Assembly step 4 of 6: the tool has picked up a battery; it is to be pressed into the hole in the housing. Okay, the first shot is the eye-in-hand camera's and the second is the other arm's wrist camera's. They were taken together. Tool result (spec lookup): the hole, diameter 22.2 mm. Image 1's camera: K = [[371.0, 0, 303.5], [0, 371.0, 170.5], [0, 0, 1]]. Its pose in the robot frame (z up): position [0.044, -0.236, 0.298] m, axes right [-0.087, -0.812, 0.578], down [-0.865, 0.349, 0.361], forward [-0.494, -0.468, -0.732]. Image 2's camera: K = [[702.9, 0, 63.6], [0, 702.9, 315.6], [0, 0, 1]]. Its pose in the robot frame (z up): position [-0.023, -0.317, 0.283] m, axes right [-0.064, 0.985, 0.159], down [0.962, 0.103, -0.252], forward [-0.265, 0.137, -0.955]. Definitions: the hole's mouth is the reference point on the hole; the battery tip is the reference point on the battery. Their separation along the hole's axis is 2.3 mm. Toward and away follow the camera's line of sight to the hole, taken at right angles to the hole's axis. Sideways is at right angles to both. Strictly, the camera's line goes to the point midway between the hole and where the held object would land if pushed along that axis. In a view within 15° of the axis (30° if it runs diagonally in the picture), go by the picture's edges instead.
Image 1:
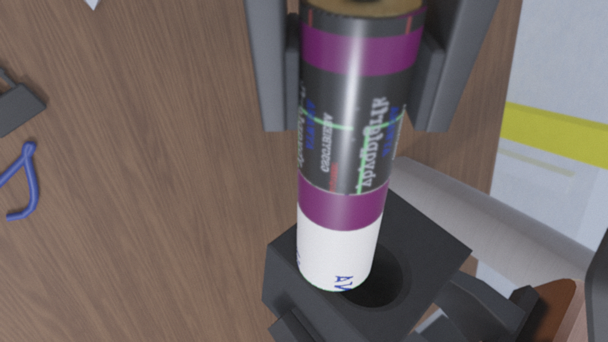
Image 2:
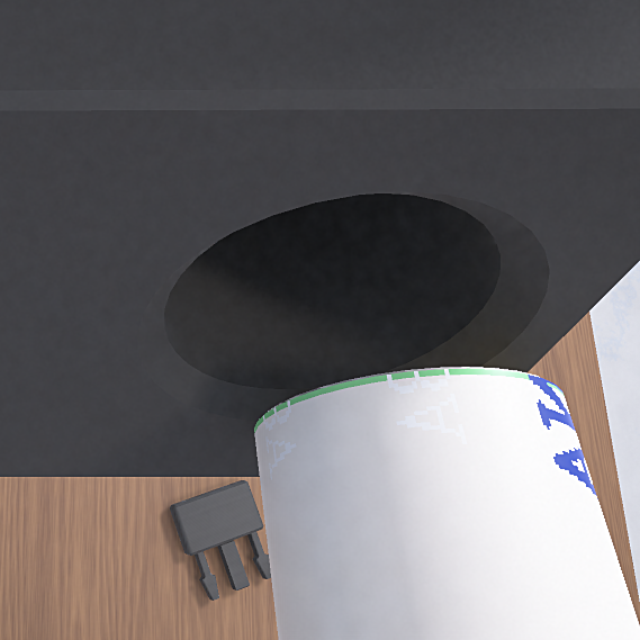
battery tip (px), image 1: [333, 259]
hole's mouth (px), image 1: [367, 267]
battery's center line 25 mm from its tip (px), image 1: [340, 195]
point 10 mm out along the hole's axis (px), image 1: [377, 249]
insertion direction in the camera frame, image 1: [-0.13, 0.68, 0.72]
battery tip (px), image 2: [396, 417]
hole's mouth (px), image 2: [329, 332]
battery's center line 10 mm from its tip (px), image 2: [426, 556]
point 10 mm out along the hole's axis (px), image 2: [366, 469]
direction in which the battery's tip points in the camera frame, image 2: [0.01, -0.89, 0.45]
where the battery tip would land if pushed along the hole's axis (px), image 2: [388, 390]
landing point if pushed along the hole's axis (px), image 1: [332, 263]
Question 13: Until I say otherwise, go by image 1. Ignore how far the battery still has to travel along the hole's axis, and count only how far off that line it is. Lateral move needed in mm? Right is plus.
9.7 mm
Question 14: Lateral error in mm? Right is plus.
-9.7 mm
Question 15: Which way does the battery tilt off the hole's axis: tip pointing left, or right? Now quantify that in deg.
9° right
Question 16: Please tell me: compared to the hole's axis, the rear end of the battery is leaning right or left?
left
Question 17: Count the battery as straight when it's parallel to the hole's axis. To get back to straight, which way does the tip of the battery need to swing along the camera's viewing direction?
Away from the camera
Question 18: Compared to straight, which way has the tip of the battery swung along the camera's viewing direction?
Toward the camera
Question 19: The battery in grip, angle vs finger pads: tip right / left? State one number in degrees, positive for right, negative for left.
0
